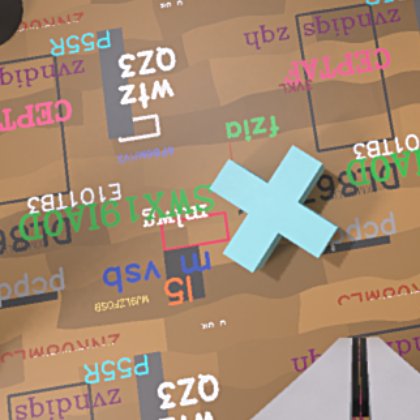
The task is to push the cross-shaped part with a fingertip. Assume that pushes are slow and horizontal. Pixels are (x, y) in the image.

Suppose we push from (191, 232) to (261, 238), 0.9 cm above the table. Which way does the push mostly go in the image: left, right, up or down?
right

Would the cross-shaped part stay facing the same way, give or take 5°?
No
